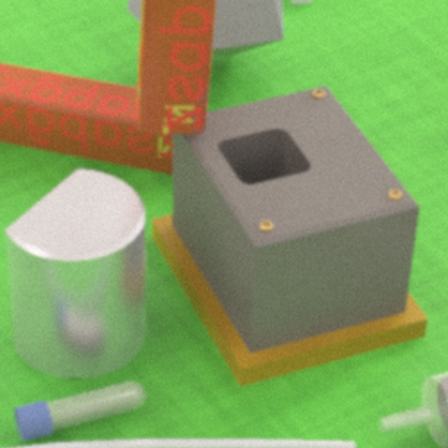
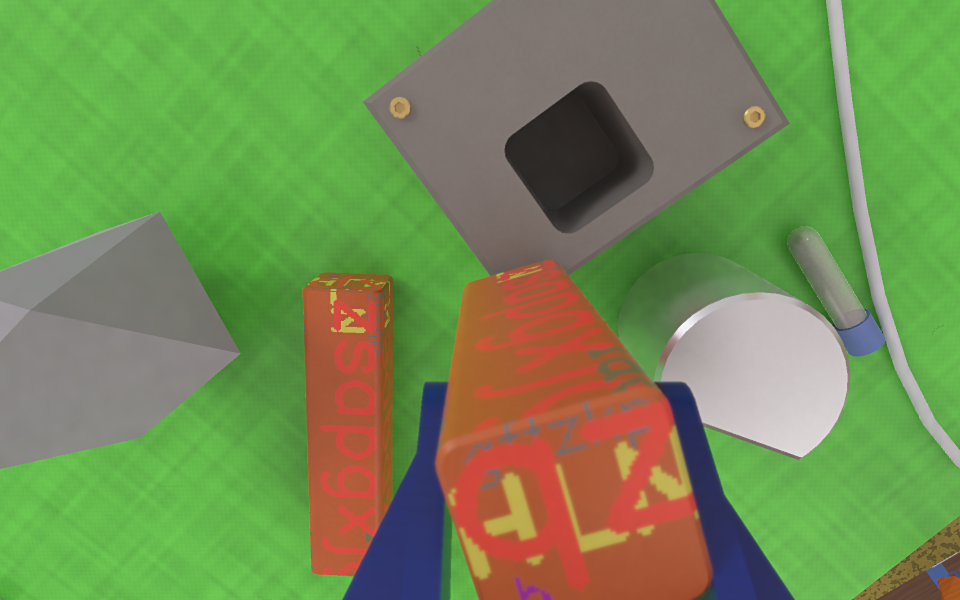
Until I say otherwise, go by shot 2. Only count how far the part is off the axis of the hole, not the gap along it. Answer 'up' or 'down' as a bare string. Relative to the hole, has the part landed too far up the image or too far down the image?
down
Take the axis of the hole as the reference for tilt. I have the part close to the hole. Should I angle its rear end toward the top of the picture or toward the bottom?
Bottom
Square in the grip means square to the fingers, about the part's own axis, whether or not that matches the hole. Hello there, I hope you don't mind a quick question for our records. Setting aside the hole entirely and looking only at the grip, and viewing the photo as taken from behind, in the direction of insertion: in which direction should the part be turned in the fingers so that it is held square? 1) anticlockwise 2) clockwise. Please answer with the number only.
2
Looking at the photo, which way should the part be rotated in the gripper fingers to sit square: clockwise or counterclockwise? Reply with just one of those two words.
clockwise
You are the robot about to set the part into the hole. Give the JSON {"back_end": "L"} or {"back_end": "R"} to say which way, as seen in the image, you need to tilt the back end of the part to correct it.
{"back_end": "L"}
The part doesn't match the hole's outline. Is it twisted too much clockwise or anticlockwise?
clockwise
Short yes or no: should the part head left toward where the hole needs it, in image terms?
No
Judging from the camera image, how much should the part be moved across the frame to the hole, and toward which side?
10.7 mm toward the right
